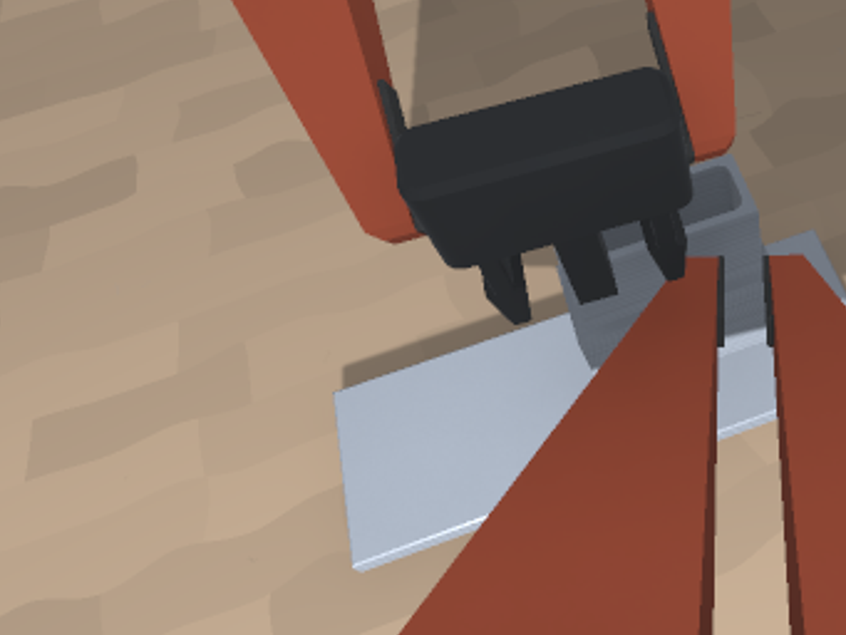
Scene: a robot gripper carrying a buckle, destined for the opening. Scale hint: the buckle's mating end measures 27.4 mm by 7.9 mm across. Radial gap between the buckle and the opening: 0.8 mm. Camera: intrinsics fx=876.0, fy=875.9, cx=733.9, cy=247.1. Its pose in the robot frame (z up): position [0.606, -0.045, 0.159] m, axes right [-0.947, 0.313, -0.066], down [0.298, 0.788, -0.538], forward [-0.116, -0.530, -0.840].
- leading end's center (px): (594, 278)
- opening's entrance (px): (650, 212)
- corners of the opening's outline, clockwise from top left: (555, 218), (726, 162), (746, 206), (569, 264)
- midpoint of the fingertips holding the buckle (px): (560, 196)
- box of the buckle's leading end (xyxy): [504, 232, 685, 326]
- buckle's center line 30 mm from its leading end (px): (541, 142)
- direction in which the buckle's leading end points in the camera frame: [0.07, 0.54, 0.84]
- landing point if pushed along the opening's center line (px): (605, 306)
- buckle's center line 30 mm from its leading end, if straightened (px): (541, 142)
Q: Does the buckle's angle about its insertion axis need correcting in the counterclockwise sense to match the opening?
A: Yes.
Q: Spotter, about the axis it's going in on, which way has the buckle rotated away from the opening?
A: Clockwise
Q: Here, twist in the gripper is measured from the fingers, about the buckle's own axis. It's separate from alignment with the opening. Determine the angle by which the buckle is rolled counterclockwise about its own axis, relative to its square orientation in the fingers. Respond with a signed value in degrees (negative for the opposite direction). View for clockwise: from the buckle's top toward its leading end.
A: 0
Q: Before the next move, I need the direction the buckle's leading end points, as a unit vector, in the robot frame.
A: [0.00, 0.00, -1.00]
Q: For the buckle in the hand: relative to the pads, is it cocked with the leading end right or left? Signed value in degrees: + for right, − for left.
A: 0
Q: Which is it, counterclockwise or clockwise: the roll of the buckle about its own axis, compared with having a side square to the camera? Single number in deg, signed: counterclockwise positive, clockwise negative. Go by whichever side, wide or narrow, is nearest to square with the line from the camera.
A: -7
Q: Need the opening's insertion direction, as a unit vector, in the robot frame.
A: [0.00, 0.00, -1.00]
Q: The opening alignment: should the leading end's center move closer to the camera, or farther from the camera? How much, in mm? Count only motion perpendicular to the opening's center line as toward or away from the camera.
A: farther, 14 mm
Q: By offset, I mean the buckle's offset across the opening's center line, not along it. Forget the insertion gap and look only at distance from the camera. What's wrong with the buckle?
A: Too close to the camera.
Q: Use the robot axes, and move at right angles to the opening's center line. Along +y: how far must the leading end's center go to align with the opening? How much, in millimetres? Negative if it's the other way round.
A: -14
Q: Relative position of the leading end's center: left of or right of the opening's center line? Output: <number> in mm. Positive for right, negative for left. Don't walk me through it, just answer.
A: -11
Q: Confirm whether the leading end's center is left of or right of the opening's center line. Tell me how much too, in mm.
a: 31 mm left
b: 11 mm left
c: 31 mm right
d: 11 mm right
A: b
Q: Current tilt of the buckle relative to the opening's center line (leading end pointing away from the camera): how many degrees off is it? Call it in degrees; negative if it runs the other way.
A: 0
